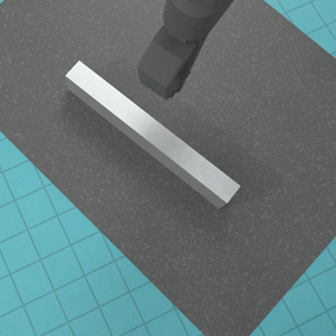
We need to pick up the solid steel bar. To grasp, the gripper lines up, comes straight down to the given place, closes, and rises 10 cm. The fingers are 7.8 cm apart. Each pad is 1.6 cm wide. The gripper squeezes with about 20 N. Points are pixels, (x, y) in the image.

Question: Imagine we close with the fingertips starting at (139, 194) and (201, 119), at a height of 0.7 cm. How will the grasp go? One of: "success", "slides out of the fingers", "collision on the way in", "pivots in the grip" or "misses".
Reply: success
